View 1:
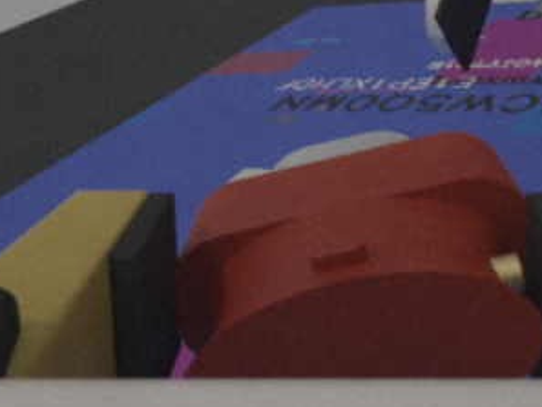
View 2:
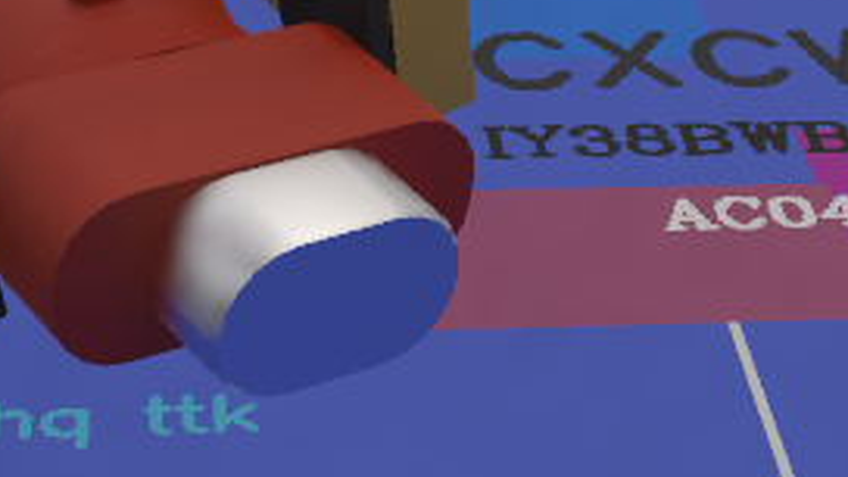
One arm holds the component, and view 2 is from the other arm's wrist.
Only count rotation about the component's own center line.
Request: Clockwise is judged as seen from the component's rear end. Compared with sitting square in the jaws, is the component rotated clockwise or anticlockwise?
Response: Anticlockwise
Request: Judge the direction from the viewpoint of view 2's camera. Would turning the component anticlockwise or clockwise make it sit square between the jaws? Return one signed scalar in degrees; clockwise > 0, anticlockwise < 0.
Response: -13.4
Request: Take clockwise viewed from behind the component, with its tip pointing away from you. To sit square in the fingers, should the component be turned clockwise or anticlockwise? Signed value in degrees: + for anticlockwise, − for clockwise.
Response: -13.4
